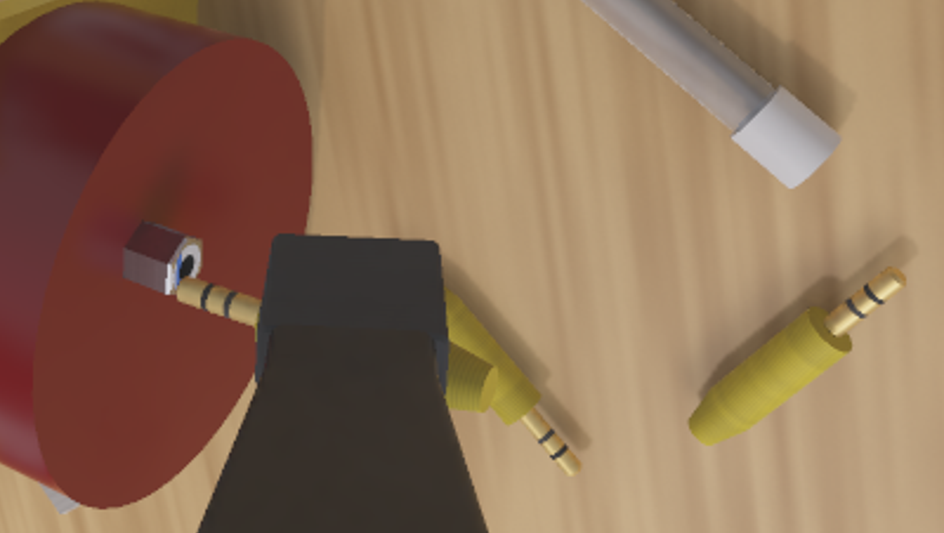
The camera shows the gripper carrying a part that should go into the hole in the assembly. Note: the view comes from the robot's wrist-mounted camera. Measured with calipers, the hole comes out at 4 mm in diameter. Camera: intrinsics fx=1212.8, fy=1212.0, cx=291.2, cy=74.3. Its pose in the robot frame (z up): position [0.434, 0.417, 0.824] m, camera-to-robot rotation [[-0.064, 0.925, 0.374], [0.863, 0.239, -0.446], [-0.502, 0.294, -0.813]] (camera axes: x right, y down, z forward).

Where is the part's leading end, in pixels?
[181, 287]
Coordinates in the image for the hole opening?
[186, 267]
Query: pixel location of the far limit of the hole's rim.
[192, 269]
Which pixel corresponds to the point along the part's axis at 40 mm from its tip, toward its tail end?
[461, 380]
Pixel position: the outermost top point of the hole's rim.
[191, 254]
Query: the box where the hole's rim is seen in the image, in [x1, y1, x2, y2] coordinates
[178, 254, 194, 280]
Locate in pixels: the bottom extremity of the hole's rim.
[181, 280]
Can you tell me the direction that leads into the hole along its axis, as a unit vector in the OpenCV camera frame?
[-0.86, -0.24, 0.45]
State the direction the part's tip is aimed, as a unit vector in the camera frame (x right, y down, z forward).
[-0.86, -0.19, 0.47]
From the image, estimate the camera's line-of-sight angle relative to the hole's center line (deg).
62°
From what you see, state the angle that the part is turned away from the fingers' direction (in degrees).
63°
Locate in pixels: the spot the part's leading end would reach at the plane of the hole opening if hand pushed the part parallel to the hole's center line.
[131, 268]
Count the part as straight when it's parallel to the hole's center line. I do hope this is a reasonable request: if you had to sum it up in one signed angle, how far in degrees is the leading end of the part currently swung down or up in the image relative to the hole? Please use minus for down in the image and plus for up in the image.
-2°
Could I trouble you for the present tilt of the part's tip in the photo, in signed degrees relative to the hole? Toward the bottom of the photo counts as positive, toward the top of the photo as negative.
+2°
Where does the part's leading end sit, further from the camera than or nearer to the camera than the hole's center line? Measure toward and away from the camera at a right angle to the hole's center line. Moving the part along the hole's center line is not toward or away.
nearer
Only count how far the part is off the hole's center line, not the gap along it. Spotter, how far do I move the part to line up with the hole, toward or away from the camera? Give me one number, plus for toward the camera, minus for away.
-14.5 mm
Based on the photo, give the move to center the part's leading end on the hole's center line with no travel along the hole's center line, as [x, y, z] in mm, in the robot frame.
[6.4, 0.0, -13.4]
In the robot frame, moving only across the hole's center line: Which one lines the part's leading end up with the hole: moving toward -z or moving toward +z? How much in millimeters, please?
-z, 13.4 mm
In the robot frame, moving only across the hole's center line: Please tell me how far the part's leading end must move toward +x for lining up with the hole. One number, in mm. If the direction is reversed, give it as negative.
6.4
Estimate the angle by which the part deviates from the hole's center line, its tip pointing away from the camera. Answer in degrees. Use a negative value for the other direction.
2
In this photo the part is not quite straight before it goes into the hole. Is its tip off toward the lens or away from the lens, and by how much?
Away from the lens, 2°
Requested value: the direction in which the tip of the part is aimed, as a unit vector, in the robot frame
[0.06, -1.00, -0.01]
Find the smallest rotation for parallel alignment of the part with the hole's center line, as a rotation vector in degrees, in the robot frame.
[0, 0, -3]
